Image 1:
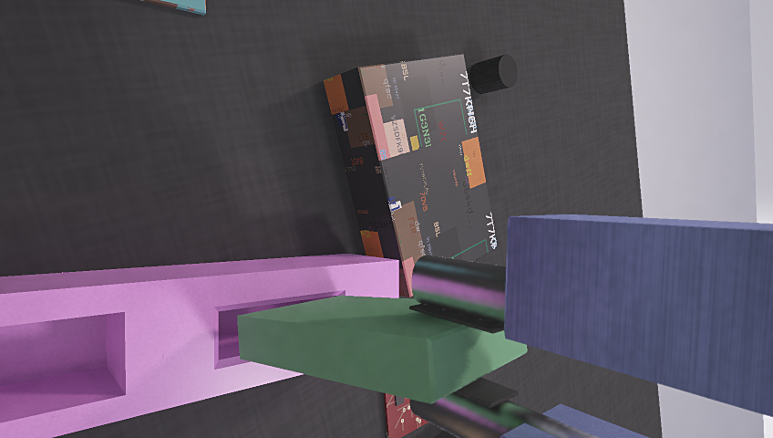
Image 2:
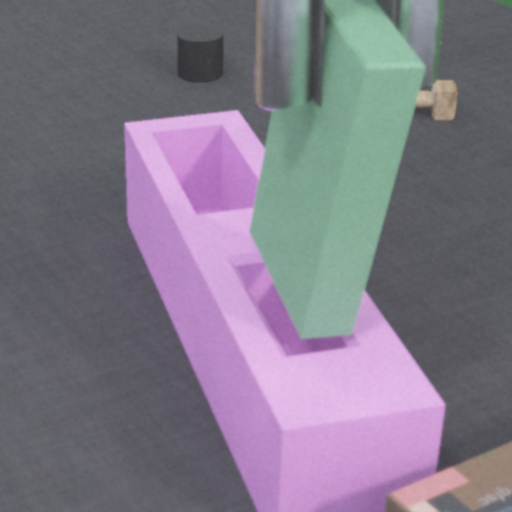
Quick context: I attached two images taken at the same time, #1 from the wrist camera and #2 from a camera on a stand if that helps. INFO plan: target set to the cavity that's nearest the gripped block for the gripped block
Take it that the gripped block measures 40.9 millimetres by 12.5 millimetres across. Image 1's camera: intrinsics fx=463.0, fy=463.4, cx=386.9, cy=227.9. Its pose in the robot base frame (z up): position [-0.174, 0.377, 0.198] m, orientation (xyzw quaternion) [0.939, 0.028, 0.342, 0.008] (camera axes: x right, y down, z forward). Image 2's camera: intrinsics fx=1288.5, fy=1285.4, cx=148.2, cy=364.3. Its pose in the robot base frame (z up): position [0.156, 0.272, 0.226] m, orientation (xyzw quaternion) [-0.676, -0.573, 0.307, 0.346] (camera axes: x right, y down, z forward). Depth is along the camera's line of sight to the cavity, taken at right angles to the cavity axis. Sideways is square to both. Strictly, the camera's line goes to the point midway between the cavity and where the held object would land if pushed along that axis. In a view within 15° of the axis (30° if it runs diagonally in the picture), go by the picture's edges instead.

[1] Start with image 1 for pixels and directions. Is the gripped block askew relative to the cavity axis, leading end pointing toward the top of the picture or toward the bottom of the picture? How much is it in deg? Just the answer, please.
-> 9° down
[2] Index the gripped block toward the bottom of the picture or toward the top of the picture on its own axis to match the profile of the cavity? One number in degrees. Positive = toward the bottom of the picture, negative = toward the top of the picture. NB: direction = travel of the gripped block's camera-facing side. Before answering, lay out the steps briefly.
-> Across its leading end, its midline runs from (293, 306) to (295, 340)
Matched to the cavity, that would run from (293, 306) to (295, 341)
So it's rolled about 1° toward the bottom of the picture
=> -1
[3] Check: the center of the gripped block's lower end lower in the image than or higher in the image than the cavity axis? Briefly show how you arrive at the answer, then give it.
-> Leading end at (294, 323), cavity at (286, 326)
Gap along the axis ≈ 4.5 mm
Pushed straight in, it lands at (288, 321)
Its miss has a component of 5.2 px toward the top of the picture
Scale that way ≈ 3.15 px/mm
Offset = 5.2 / 3.15 = 1.7 mm
=> Higher
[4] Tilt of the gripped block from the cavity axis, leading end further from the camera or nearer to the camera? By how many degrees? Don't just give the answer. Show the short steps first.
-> If it were straight, the gripped block would be seen about 31° from end-on
It's seen about 37° from end-on
Its back end leans 37 - 31 = 6° further from the camera, so its leading end points nearer to the camera
=> 6° nearer
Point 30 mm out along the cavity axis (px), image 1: (337, 347)
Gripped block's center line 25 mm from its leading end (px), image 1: (348, 330)
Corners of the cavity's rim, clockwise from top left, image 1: (220, 312), (340, 296), (340, 337), (220, 361)
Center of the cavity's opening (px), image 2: (289, 298)
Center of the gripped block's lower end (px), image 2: (297, 283)
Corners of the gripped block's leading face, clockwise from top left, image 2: (251, 235), (293, 232), (347, 335), (302, 338)
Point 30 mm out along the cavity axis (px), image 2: (295, 186)
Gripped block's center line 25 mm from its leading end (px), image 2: (317, 196)
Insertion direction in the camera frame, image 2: [0.02, 0.82, 0.57]
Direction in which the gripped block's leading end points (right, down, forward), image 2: [-0.10, 0.74, 0.66]
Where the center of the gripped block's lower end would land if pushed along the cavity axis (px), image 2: (296, 299)
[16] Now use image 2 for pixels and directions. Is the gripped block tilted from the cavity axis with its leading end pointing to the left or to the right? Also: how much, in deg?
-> 8° left
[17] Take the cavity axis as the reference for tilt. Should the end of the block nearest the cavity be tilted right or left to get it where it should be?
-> right
